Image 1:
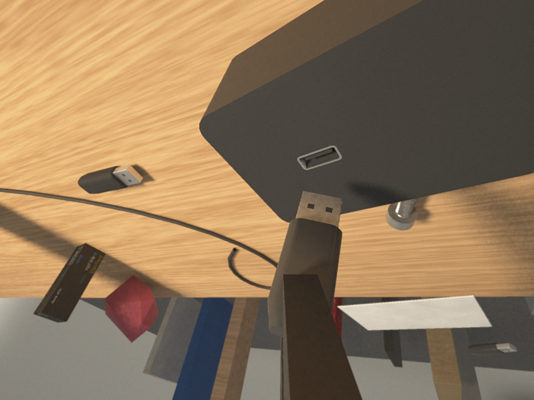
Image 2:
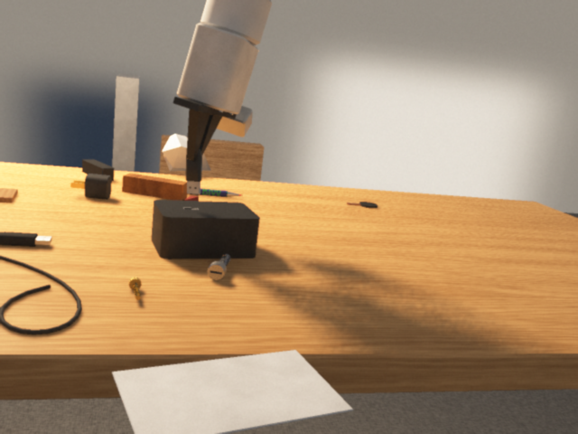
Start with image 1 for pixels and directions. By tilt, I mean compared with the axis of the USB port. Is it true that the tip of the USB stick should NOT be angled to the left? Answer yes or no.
no
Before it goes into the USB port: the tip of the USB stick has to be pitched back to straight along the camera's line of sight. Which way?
Toward the lens
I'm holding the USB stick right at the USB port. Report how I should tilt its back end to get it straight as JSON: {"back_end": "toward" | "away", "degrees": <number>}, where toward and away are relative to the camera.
{"back_end": "away", "degrees": 4}
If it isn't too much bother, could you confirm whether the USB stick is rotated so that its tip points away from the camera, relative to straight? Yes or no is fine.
Yes
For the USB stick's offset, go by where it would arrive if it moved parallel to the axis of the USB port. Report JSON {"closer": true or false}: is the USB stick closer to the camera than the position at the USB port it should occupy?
{"closer": false}
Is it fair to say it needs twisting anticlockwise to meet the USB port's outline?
Yes
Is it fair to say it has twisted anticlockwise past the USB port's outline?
No
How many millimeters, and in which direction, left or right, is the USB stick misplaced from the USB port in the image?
2.1 mm, right
